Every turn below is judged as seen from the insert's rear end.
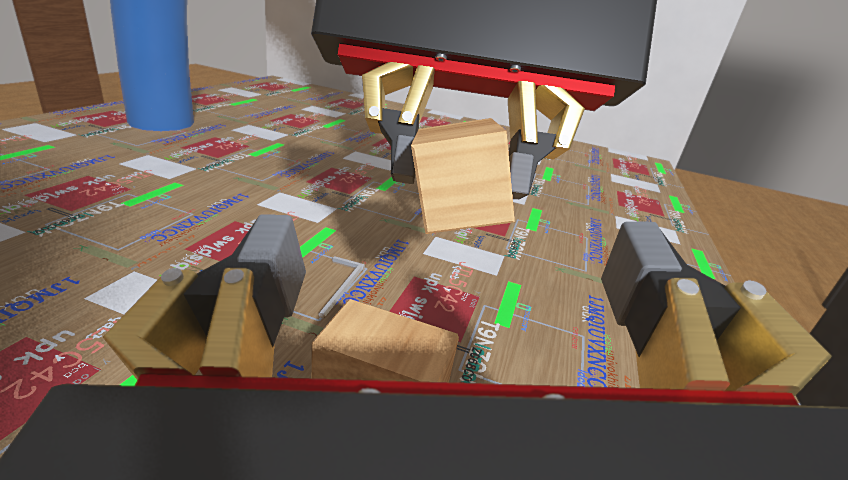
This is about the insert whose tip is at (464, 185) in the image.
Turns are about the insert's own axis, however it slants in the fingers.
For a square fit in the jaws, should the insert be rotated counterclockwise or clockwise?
counterclockwise
